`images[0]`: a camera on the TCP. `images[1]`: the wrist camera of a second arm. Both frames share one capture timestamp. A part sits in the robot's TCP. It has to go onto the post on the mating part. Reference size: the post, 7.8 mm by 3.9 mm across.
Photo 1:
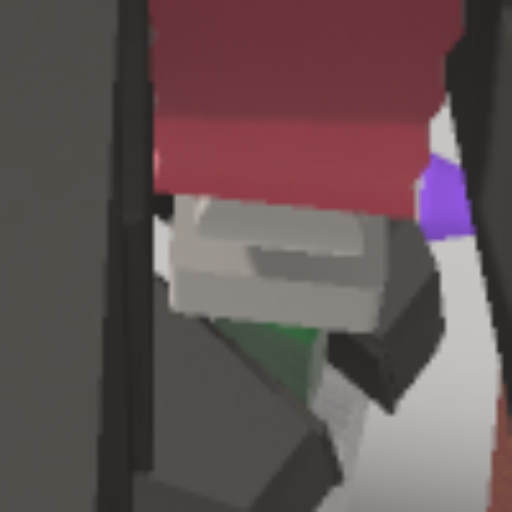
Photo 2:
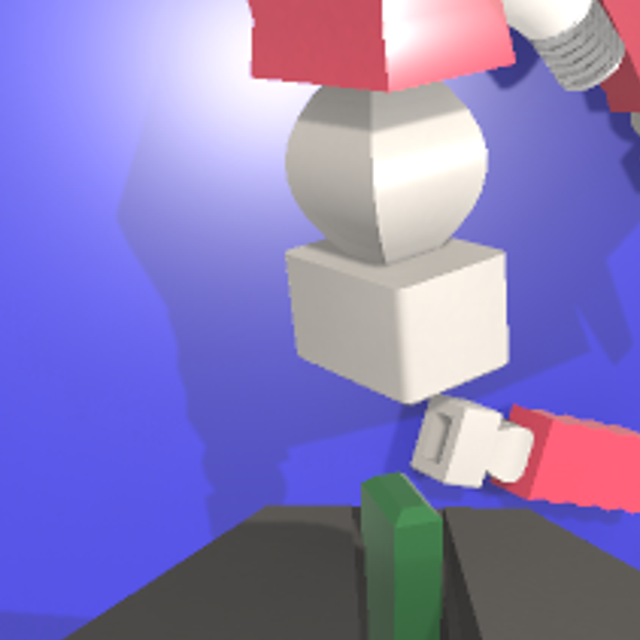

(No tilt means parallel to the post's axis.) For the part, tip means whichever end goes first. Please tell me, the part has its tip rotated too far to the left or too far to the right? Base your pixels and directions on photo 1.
Too far to the left.
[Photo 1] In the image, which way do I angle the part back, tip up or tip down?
Tip up
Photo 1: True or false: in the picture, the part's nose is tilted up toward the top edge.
False
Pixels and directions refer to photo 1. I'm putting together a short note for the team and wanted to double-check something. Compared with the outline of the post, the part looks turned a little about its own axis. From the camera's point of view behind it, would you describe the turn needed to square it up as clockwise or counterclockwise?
Clockwise
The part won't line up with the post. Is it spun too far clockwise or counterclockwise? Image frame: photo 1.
It's spun 19° too far counterclockwise.
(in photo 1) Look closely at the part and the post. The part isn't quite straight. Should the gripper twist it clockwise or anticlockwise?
clockwise
